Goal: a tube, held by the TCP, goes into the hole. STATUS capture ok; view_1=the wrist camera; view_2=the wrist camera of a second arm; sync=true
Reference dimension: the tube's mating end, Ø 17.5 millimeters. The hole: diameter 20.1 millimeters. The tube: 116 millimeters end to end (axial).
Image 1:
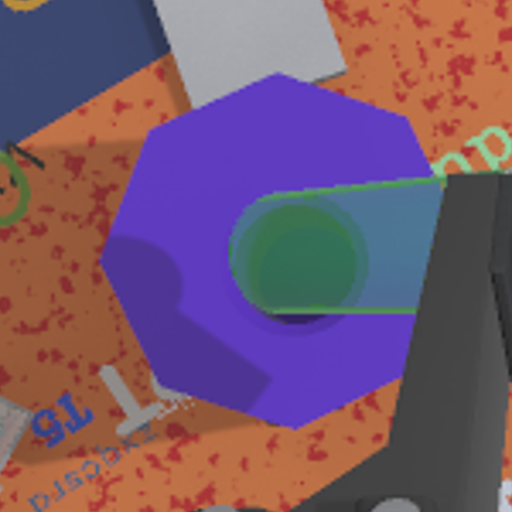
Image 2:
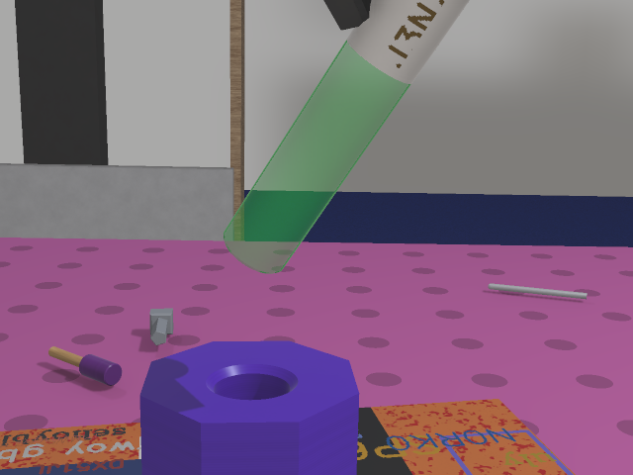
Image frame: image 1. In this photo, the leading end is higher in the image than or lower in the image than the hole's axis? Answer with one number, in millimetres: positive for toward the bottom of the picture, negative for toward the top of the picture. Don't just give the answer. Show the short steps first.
Leading end at (280,253), hole at (295,263)
Gap along the axis ≈ 34.6 mm
Pushed straight in, it lands at (295,265)
Its miss has a component of 2.1 px toward the bottom of the picture
Scale that way ≈ 6.04 px/mm
Offset = 2.1 / 6.04 = 0.3 mm
=> 0.3
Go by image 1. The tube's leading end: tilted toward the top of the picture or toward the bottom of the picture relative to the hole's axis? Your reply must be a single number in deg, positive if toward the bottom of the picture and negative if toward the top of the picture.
-1
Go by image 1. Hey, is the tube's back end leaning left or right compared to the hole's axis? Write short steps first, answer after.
Leading end at (280,253)
30 mm back along its center line: (398,247)
If it were straight, that would be at (264,239)
The difference has a component of 132.5 px right
At about 7.93 px/mm, that's 132.5 / 7.93 = 16.7 mm
Its back end leans asin(16.7 / 30) = 34° that way, so its leading end points left
=> Right
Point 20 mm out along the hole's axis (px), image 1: (287,256)
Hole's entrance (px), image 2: (252,381)
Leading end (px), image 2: (252,252)
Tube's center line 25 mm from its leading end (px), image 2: (303,174)
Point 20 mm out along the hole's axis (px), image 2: (252,307)
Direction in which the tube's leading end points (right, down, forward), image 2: [-0.53, 0.75, 0.40]
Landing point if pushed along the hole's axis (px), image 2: (251,381)
